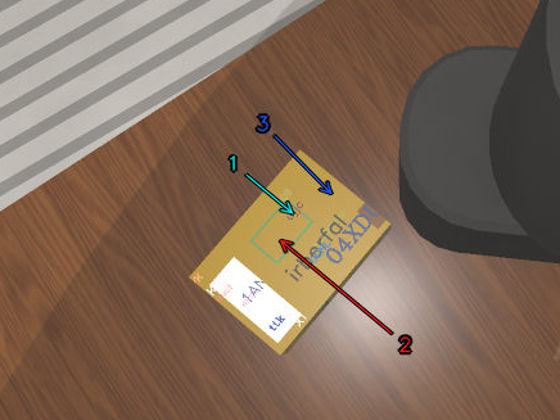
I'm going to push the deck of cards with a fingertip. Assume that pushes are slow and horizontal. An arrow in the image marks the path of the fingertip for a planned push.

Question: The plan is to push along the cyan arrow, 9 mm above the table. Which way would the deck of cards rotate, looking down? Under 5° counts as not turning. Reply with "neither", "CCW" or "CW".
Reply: CW

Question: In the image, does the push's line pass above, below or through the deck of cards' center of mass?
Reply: Above it

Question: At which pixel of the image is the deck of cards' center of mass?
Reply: [293, 252]

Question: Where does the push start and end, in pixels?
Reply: From [246, 175] to [292, 212]
